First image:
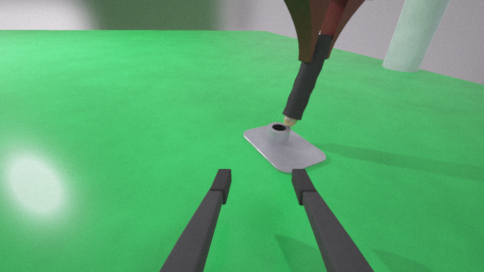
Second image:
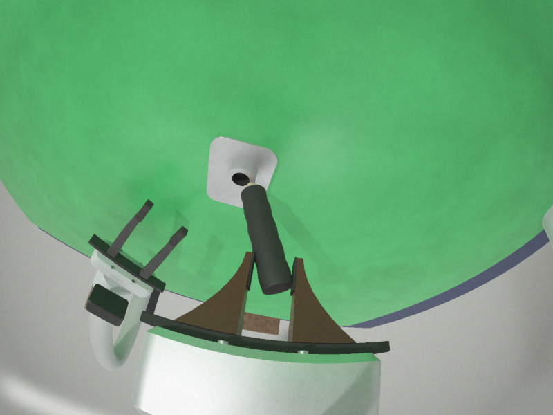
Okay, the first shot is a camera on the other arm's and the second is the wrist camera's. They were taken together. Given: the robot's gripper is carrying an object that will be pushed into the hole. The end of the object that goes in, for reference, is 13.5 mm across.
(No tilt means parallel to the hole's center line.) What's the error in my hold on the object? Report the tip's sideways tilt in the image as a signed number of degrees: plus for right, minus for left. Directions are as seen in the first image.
-11°
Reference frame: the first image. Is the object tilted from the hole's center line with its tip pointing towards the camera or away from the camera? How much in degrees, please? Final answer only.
17 degrees towards
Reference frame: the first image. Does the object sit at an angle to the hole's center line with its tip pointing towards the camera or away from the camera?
towards
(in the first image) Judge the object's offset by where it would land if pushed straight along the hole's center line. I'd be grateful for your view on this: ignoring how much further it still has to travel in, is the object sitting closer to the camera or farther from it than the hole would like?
farther
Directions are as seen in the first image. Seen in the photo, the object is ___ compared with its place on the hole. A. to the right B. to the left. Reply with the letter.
A
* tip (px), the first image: (288, 125)
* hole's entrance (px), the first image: (279, 127)
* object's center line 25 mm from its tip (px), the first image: (297, 100)
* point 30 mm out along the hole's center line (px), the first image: (283, 98)
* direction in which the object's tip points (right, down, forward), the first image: [-0.30, 0.91, 0.29]
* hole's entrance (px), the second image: (240, 179)
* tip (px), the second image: (251, 185)
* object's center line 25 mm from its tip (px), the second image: (257, 210)
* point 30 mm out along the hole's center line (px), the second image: (231, 209)
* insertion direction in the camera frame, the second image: [0.10, -0.76, 0.64]
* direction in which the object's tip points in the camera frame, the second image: [-0.25, -0.75, 0.61]
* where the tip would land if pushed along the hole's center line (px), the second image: (251, 184)
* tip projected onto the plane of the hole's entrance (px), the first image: (288, 126)
